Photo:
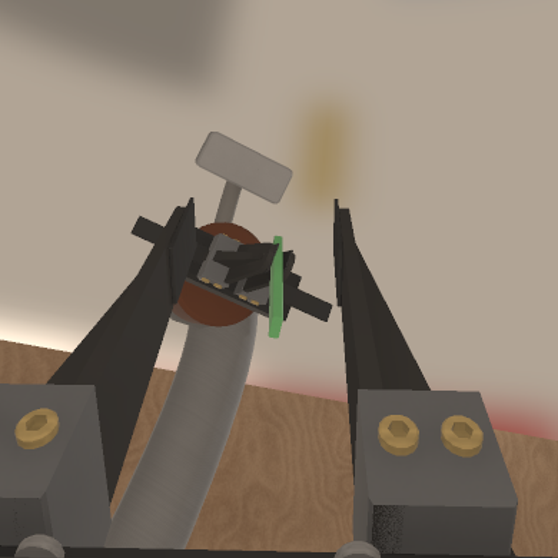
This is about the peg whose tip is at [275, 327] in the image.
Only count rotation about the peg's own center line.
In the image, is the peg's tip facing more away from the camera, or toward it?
toward
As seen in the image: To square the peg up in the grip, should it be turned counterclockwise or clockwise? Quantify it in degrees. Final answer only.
clockwise, 18°
